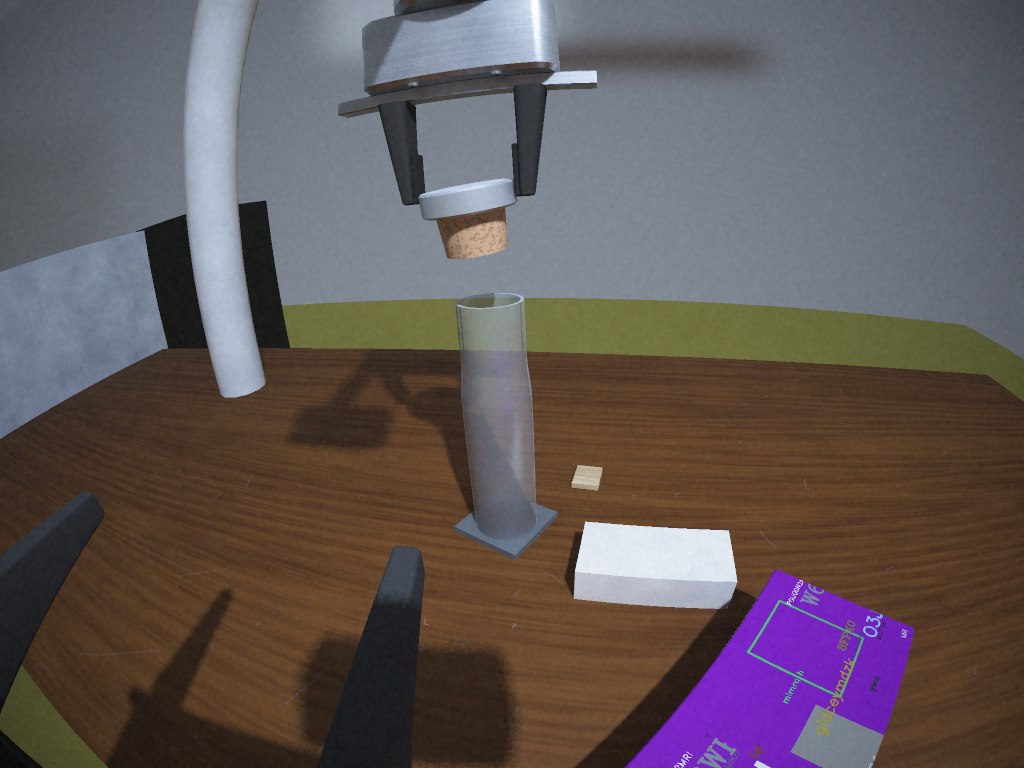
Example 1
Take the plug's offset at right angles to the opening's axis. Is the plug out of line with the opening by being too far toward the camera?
Yes
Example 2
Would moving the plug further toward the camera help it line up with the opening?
No
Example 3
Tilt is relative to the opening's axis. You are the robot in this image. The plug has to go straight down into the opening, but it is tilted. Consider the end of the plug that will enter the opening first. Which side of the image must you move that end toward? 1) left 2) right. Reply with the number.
1
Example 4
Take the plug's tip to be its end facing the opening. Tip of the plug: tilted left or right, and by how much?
Right by 5.9°
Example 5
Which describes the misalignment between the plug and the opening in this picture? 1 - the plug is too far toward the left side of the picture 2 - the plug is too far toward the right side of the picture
1
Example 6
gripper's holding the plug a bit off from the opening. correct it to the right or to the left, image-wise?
to the right
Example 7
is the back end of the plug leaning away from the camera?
no
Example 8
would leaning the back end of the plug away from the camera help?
yes
